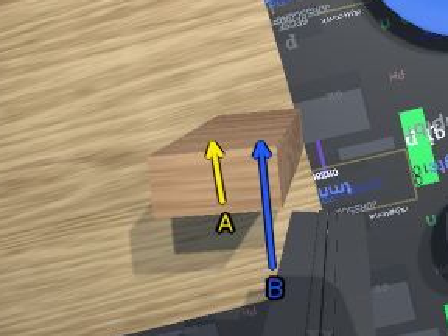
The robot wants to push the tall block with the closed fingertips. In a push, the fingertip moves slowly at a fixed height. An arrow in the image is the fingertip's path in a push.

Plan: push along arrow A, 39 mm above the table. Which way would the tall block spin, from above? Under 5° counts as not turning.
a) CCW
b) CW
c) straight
b
